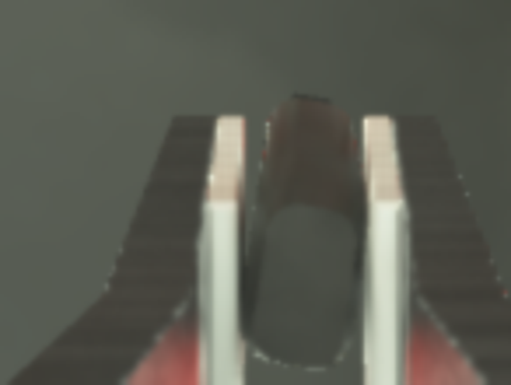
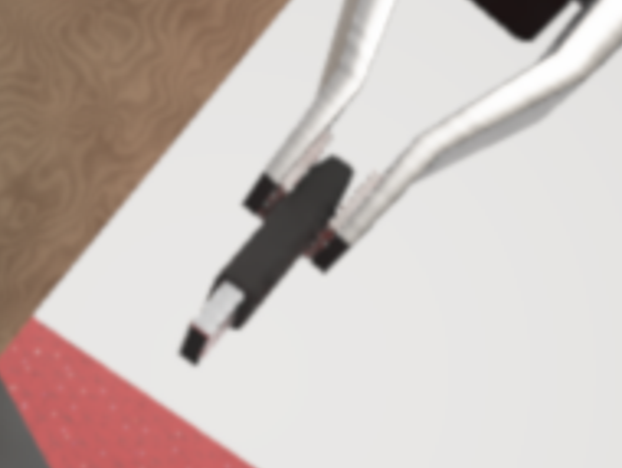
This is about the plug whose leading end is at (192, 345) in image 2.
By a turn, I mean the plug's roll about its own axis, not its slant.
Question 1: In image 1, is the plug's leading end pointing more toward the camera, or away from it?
away
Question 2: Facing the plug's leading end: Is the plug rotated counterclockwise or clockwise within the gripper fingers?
counterclockwise
